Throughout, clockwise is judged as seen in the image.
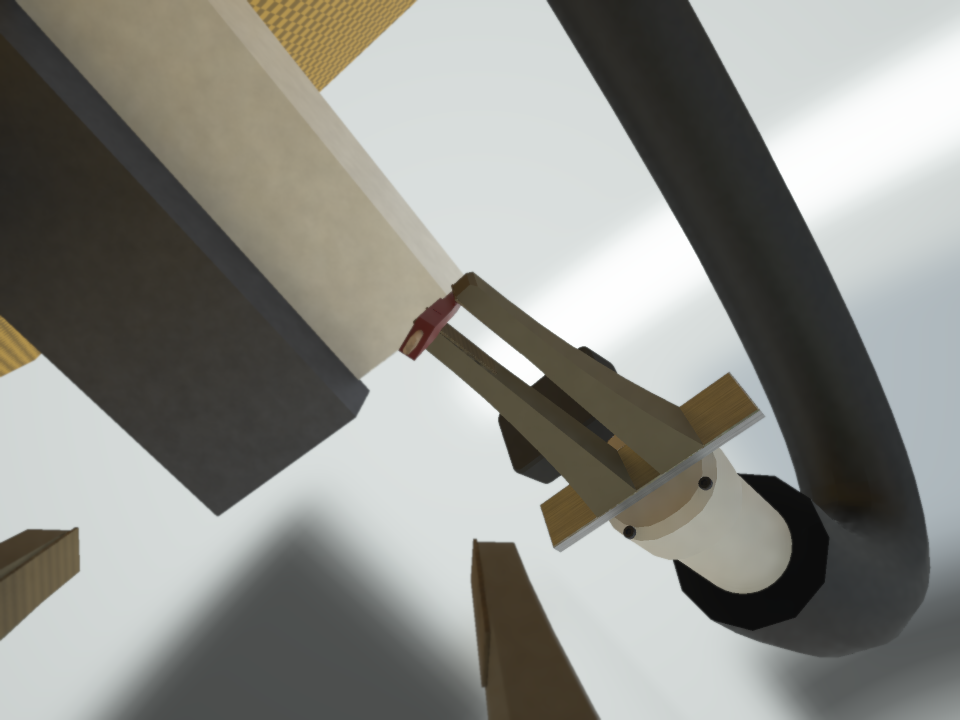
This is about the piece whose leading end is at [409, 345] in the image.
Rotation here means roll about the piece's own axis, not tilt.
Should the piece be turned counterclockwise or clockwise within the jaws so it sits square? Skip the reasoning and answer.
Clockwise

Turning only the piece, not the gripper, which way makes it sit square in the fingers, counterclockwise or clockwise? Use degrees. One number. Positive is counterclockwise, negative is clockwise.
-16
